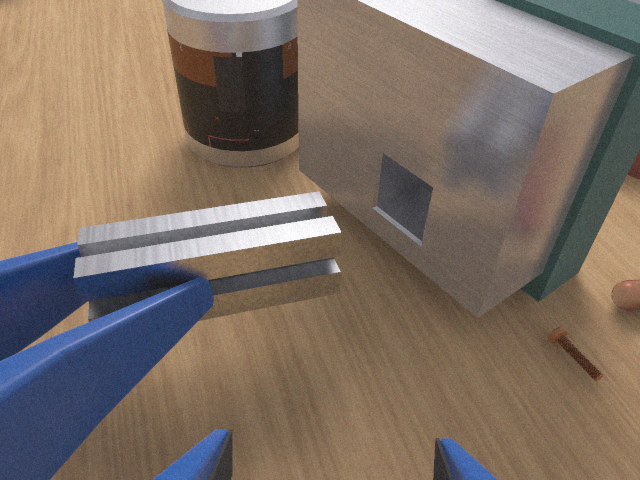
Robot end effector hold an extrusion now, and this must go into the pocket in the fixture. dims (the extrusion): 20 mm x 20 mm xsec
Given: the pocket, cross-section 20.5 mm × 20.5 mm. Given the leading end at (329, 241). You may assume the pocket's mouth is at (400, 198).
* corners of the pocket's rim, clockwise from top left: (380, 153), (430, 188), (419, 242), (374, 207)
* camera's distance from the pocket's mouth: 16.6 cm
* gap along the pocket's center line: 0.0290 m
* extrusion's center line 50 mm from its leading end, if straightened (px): (157, 330)
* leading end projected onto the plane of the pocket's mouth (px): (407, 201)
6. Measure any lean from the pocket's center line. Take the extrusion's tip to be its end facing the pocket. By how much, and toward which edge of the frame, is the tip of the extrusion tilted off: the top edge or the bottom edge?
17° toward the bottom edge
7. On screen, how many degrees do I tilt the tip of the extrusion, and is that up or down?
17°, up
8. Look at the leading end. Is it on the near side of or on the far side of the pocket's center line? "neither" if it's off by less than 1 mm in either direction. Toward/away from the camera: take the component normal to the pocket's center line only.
near side
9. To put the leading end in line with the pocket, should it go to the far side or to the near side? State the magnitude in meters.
far side, 0.0026 m
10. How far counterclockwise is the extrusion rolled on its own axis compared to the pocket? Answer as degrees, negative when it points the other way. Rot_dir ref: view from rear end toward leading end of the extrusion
7
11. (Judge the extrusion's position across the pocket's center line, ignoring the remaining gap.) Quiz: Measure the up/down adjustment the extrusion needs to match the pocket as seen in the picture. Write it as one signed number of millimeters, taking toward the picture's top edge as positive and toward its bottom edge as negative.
+1.8 mm
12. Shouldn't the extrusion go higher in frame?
Yes
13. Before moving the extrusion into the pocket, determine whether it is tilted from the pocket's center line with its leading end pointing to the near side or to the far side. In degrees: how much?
near side, 13°
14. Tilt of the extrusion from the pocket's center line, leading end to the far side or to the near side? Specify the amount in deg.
near side, 13°
